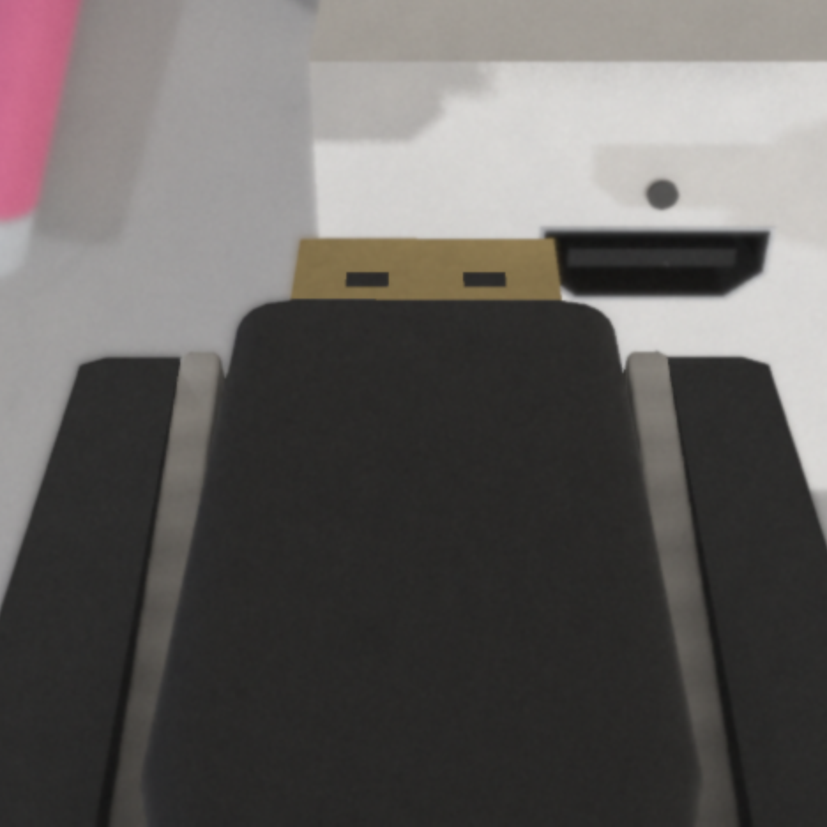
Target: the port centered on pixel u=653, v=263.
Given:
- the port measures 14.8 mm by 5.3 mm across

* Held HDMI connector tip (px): (426, 269)
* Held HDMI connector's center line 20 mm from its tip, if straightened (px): (426, 527)
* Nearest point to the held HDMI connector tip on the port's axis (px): (680, 366)

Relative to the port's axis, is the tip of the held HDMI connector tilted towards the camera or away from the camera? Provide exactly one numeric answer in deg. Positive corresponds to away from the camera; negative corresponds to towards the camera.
0

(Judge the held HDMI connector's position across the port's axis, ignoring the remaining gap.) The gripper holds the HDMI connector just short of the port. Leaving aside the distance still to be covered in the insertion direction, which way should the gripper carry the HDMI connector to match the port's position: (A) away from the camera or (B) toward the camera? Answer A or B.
A

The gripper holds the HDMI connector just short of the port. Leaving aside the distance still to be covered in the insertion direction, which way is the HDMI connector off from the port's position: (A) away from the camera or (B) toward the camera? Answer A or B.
B
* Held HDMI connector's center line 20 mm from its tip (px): (424, 529)
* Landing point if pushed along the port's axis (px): (426, 172)
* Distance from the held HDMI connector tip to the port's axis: 16.7 mm
